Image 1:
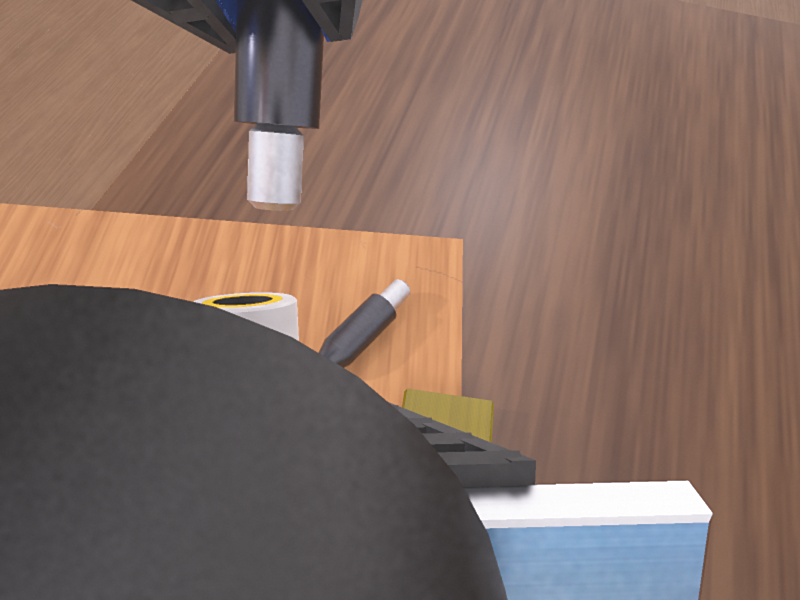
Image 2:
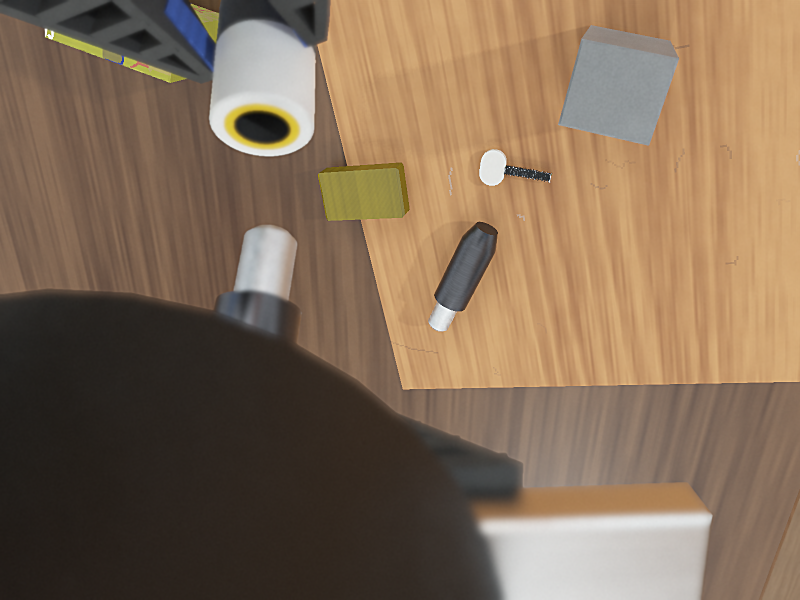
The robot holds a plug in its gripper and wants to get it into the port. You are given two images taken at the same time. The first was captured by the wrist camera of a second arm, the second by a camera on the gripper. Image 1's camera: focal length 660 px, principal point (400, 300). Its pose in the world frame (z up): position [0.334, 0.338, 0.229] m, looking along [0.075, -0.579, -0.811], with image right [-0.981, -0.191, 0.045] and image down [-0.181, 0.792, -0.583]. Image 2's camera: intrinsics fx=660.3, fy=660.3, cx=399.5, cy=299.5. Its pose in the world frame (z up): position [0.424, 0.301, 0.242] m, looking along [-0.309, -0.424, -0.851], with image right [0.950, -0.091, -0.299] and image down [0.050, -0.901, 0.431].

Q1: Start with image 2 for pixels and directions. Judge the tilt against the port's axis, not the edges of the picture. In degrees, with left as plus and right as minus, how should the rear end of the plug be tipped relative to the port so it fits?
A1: -7°
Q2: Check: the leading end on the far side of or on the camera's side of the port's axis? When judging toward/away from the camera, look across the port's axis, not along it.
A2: Far side
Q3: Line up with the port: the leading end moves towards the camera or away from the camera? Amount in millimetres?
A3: Towards, 10.7 mm
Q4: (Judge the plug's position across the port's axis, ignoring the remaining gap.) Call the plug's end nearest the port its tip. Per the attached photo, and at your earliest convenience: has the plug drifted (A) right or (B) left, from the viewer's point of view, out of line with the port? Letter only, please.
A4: A
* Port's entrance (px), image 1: (242, 300)
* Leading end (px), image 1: (273, 208)
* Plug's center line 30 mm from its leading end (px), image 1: (280, 23)
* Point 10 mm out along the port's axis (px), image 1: (238, 238)
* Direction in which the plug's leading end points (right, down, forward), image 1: [-0.08, 0.97, 0.21]
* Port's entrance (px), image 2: (262, 127)
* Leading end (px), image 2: (272, 233)
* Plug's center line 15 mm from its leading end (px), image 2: (258, 313)
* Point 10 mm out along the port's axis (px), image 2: (259, 178)
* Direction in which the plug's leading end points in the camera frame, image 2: [0.08, -0.92, 0.38]
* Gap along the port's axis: 14.2 mm
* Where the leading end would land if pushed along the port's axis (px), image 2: (275, 164)
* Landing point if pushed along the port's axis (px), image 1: (278, 290)
